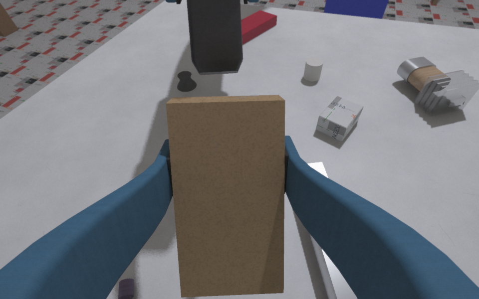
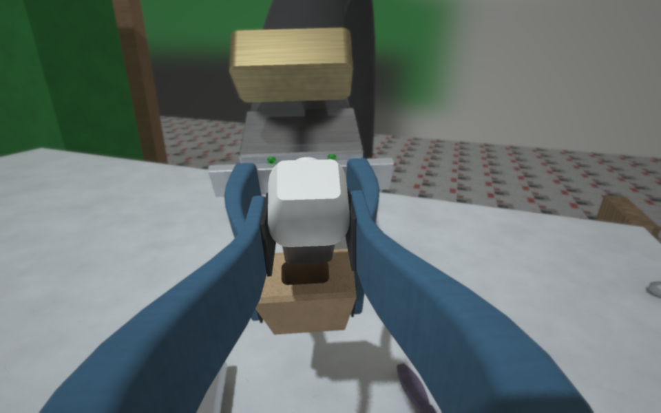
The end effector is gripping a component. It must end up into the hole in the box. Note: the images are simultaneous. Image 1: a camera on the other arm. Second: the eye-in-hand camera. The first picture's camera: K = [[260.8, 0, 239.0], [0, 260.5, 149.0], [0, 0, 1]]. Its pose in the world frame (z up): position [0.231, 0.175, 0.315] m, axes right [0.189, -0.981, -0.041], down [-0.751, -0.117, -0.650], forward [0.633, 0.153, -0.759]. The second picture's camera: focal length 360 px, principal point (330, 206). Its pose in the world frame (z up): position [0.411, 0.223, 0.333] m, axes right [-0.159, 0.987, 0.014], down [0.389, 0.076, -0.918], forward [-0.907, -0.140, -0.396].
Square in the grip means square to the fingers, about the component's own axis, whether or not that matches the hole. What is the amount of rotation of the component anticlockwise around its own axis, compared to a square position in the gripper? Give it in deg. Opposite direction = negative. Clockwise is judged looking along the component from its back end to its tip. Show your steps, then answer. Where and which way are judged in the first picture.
Across its tip, its midline runs from (199, 74) to (237, 71)
Square in the fingers, that would run from (199, 74) to (237, 71)
So it's rolled about 0°
=> 0
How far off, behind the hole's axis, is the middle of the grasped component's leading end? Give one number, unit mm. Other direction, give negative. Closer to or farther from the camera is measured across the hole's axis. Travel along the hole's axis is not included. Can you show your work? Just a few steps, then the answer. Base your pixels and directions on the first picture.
The first picture: tip at (218, 73), hole at (224, 96)
The second picture: tip at (308, 255), hole at (305, 272)
Let g be the gap along the axis, d the offset away from the first picture's camera, and s the offset to the right in the first picture
s ≈ -1.7 mm
In the first picture it looks 7.6 mm out along the axis: 1.0 g - 0.01 d = 7.6
In the second picture it looks 5.6 mm out along the axis: 0.31 g - 0.95 d + 0.04 s = 5.6
Solving: g = 7.6 mm, d = -3.5 mm
=> -3.5
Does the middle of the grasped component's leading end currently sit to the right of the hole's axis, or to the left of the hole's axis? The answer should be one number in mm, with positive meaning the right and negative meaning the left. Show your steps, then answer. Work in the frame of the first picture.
Tip at (218, 73), hole at (224, 96)
Gap along the axis ≈ 7.6 mm
Pushed straight in, it lands at (219, 96)
Its miss has a component of 5.0 px to the left
Scale that way ≈ 2.93 px/mm
Offset = 5.0 / 2.93 = 1.7 mm
=> -1.7
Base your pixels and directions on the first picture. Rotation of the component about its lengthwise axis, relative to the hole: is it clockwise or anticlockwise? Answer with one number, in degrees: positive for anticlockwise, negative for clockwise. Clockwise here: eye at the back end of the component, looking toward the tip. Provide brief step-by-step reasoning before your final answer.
Across its tip, its midline runs from (199, 74) to (237, 71)
Matched to the hole, that would run from (199, 74) to (237, 71)
So it's rolled about 0°
=> 0
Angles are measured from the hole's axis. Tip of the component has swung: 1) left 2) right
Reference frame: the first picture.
2
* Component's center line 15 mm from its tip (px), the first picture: (215, 24)
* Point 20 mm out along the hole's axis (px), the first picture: (222, 35)
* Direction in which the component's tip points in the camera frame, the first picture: [0.05, 0.98, 0.17]
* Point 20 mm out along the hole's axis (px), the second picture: (302, 252)
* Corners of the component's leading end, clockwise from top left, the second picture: (290, 248), (325, 246), (326, 262), (290, 264)
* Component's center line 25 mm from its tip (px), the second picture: (308, 227)
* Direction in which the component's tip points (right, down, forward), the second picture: [-0.05, 0.45, 0.89]
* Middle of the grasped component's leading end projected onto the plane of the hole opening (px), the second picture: (309, 262)
